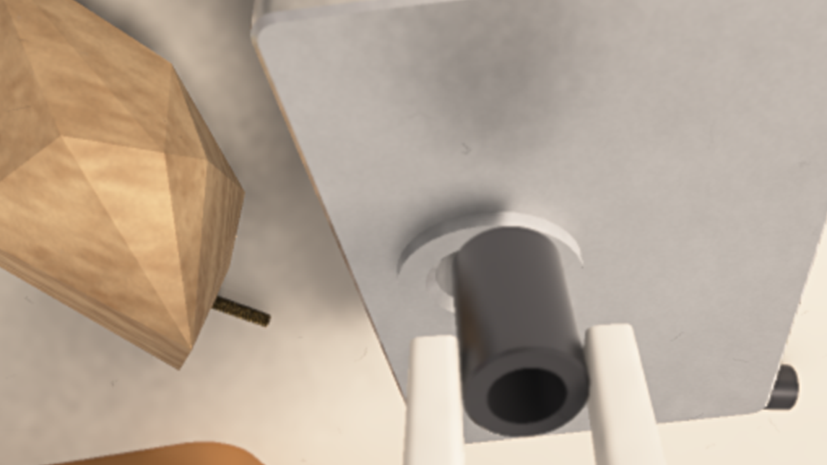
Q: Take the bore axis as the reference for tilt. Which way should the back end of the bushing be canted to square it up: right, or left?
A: It should be canted left.
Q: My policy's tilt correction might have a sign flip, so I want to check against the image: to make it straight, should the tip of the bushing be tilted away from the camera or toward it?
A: The tip should be tilted toward the camera.
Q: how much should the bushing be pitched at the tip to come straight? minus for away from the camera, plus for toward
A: +17°
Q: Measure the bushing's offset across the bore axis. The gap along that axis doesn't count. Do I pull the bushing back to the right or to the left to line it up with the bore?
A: left
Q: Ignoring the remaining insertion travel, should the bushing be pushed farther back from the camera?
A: Yes.
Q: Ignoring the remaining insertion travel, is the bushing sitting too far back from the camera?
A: No.
